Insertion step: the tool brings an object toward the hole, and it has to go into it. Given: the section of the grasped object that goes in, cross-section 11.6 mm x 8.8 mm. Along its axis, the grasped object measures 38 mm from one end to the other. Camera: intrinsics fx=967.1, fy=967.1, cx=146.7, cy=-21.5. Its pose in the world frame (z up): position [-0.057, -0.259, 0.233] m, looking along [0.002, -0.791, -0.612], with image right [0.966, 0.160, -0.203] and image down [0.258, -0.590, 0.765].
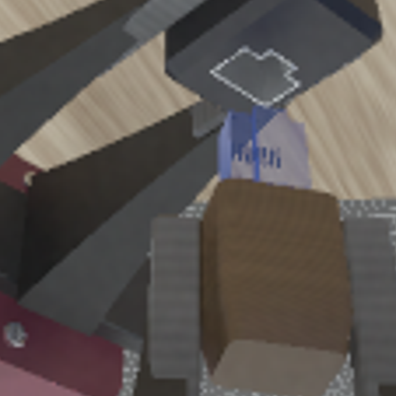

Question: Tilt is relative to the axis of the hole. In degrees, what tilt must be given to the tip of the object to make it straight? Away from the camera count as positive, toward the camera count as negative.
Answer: -2°
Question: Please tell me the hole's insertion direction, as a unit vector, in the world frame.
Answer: [-0.17, -0.18, -0.97]
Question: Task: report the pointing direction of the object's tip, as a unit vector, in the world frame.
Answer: [-0.13, -0.20, -0.97]
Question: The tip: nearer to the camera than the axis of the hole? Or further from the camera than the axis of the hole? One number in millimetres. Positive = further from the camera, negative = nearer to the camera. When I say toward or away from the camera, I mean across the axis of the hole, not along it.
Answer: 0.0
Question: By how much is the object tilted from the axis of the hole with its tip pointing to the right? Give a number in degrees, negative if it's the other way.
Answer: 1
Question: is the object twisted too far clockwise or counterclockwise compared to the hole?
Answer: counterclockwise
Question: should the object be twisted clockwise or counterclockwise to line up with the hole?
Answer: clockwise
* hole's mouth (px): (255, 78)
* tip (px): (261, 129)
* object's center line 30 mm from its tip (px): (273, 311)
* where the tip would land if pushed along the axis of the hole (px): (255, 78)
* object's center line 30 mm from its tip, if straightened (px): (279, 315)
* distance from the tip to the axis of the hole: 0.0 mm
